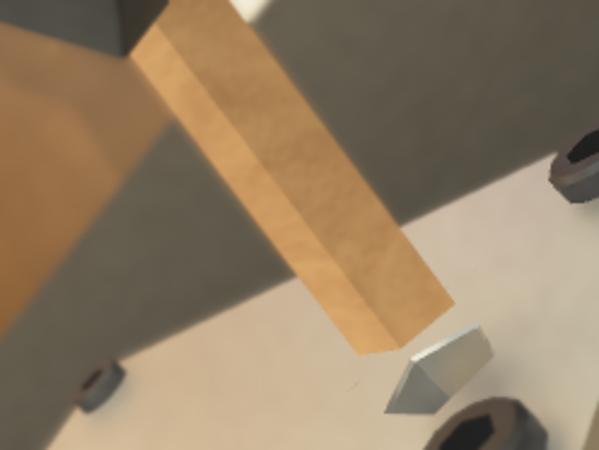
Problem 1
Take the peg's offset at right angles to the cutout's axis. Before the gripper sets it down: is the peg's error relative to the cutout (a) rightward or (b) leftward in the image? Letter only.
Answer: a
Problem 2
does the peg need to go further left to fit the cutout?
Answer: yes
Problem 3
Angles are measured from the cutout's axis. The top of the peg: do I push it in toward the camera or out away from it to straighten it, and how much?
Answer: In toward the camera, 5 degrees
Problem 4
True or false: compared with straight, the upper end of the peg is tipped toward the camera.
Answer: False
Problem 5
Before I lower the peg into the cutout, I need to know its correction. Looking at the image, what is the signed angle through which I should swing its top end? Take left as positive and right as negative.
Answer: 6°
